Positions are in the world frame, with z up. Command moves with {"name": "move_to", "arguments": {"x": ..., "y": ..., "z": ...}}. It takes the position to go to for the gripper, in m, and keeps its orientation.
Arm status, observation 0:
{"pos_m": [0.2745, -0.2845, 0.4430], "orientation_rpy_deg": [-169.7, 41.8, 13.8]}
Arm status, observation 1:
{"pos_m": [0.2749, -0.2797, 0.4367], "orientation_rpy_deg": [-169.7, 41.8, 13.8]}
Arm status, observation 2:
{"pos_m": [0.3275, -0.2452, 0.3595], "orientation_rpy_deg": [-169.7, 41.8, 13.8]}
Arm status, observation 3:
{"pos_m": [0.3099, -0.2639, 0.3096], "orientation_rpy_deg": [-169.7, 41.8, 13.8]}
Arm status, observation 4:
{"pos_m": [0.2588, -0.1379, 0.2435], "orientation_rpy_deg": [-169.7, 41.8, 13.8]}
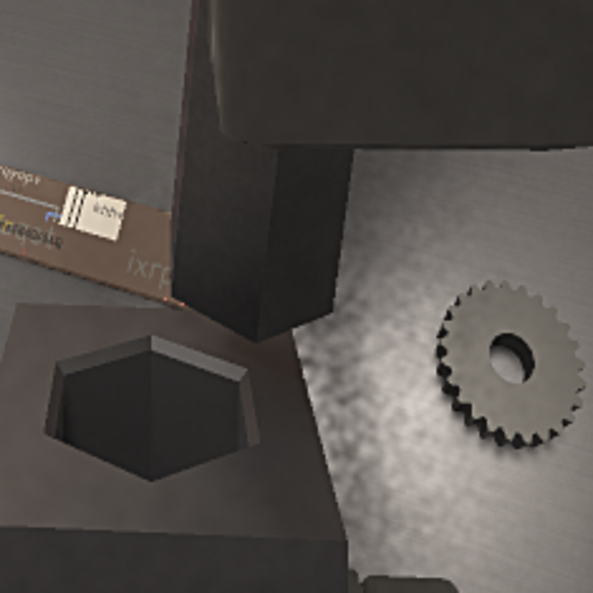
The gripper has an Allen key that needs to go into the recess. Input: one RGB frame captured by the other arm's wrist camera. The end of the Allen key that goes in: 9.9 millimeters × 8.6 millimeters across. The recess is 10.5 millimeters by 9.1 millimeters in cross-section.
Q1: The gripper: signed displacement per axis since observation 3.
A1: [-0.0511, 0.1260, -0.0661]
